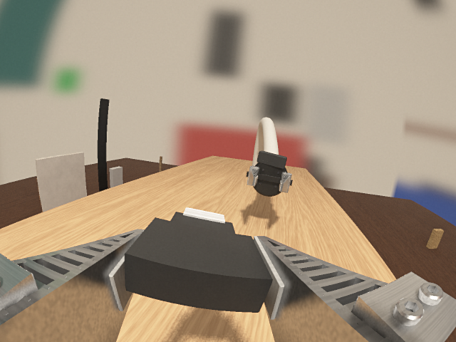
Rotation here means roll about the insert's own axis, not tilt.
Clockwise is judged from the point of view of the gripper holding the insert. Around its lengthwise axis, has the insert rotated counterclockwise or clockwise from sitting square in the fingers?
clockwise
